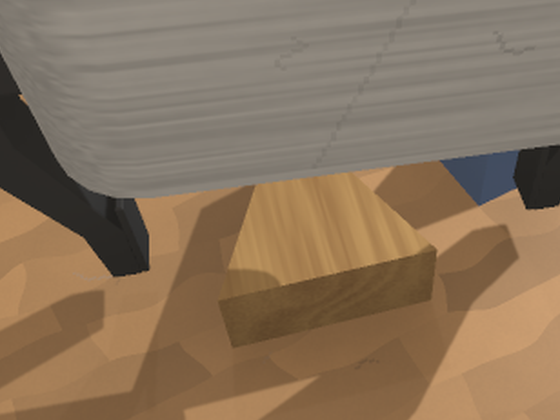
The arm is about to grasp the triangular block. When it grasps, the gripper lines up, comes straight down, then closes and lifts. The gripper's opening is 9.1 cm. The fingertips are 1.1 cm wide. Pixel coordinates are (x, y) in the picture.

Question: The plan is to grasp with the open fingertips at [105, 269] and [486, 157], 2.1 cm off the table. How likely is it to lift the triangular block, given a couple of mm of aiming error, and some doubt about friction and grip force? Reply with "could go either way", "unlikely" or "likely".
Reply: could go either way
